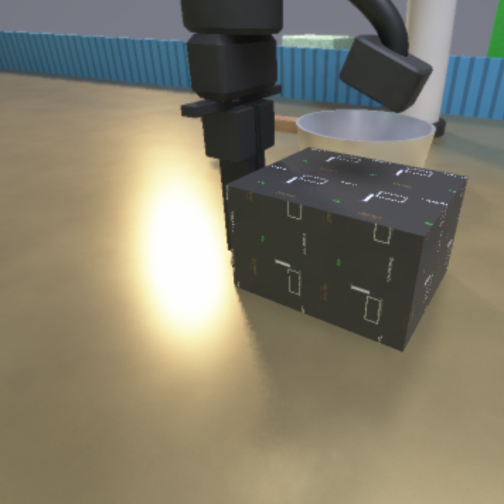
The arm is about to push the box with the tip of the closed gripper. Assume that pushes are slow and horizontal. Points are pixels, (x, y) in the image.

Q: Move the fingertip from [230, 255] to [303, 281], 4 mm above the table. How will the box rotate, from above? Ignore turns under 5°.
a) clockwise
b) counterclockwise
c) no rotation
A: b
